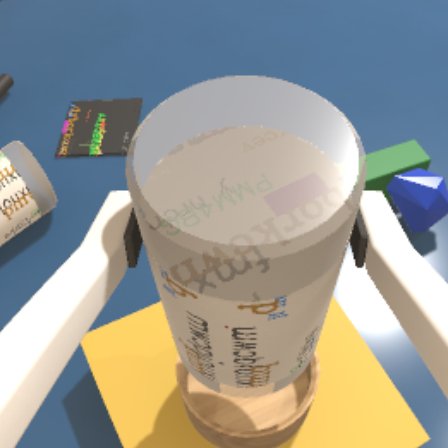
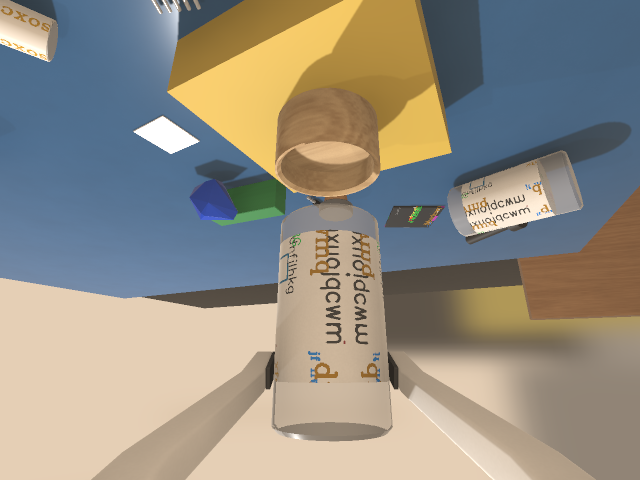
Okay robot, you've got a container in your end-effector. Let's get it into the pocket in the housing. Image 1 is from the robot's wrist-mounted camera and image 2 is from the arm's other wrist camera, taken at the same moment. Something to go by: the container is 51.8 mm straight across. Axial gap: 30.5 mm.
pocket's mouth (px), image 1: (248, 367)
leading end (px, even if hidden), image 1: (246, 330)
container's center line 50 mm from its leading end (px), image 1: (246, 262)
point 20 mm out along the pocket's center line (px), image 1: (248, 349)
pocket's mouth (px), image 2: (327, 172)
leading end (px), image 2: (329, 224)
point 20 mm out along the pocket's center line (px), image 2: (327, 204)
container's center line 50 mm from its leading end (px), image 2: (330, 318)
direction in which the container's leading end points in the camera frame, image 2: [0.00, -0.93, 0.37]
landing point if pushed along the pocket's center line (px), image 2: (329, 175)
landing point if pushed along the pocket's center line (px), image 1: (245, 361)
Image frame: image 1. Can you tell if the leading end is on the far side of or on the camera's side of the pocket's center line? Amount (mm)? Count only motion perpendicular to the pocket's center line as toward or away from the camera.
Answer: far side, 2.7 mm
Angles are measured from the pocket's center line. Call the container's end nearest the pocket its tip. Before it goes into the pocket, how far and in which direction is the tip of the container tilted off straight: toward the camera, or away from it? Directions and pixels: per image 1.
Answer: 2.2° away from the camera
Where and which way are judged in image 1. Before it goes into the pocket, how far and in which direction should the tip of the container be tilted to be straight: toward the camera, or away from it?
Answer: 2.2° toward the camera
